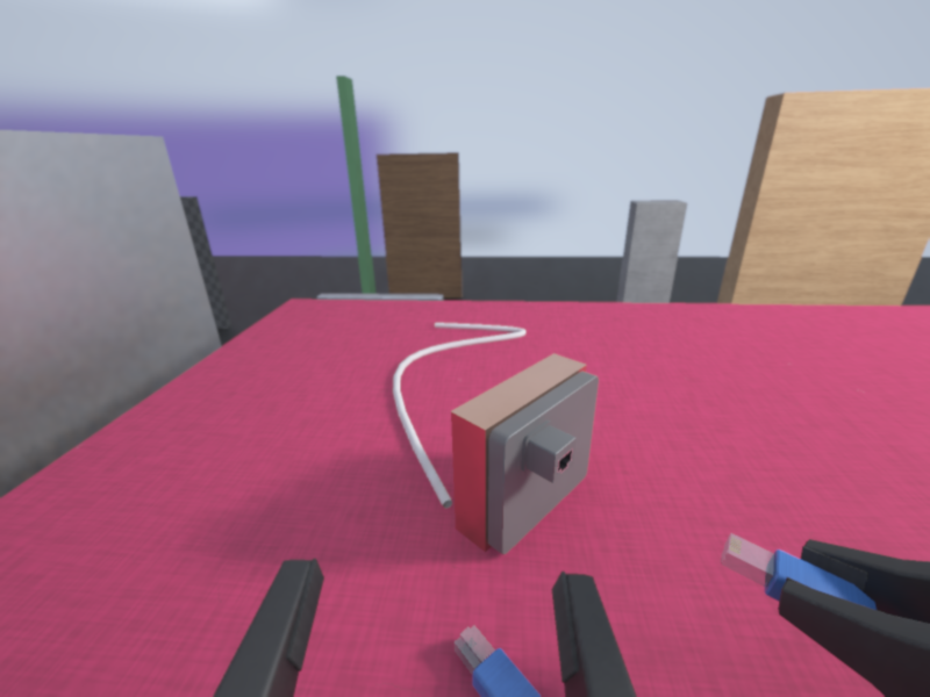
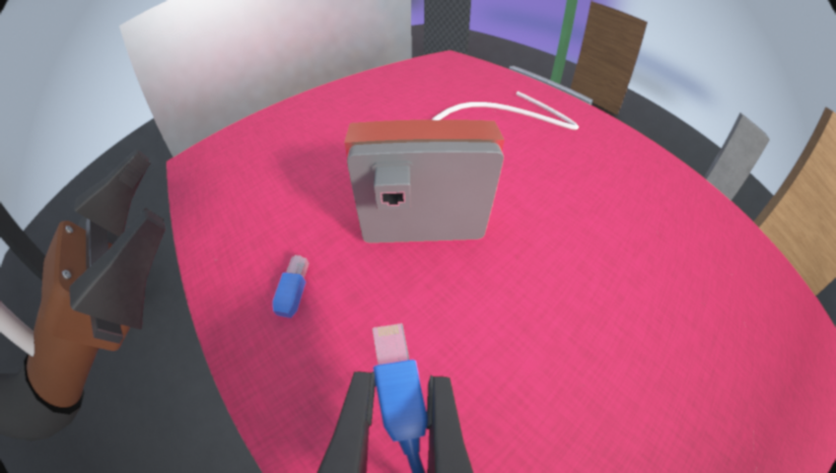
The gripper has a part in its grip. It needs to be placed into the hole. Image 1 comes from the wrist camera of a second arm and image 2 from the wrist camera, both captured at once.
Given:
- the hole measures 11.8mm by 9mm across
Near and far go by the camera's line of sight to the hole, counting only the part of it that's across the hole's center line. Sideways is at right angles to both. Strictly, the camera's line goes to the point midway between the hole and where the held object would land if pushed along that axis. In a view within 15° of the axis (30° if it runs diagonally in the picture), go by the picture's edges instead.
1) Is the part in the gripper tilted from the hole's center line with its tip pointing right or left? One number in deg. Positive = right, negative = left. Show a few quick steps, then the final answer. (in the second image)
Tip at (387, 327)
30 mm back along its center line: (401, 402)
If it were straight, that would be at (387, 403)
The difference has a component of 13.6 px right
At about 2.78 px/mm, that's 13.6 / 2.78 = 4.9 mm
Its back end leans asin(4.9 / 30) = 9° that way, so its tip points left
So: -9

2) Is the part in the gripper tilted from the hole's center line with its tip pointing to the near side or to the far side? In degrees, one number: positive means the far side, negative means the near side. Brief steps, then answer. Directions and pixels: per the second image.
If it were straight, the part would be seen about 68° from end-on
It's seen about 74° from end-on
Its back end leans 74 - 68 = 6° to the far side, so its tip points to the near side
So: -6

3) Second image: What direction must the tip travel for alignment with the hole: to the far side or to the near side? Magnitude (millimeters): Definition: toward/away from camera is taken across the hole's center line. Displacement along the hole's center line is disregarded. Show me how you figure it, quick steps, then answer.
The second image: tip at (387, 327), hole at (392, 197)
The first image: tip at (725, 548), hole at (565, 460)
Let g be the gap along the axis, d the offset away from the second image's camera, and s the offset to the right in the second image
s ≈ -1.6 mm
In the second image it looks 50.3 mm out along the axis: 0.68 g + 0.73 d + 0.01 s = 50.3
In the first image it looks 1.6 mm across the axis (down is positive): 0.79 d - 0.61 s = 1.6
Solving: g = 73.1 mm, d = 0.8 mm
So: near side, 0.8 mm

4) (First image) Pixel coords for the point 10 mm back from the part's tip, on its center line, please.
(755, 563)

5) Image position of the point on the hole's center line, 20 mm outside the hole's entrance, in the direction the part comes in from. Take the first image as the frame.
(601, 479)

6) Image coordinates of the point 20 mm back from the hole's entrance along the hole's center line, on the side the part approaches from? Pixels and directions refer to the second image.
(392, 225)

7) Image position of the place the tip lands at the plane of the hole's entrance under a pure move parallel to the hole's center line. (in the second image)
(389, 198)

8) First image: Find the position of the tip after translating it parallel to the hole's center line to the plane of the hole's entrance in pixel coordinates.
(563, 463)

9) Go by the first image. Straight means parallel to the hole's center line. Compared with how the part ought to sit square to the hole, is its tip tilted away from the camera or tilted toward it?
Toward it

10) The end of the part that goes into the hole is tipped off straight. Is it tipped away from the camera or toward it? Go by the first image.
toward
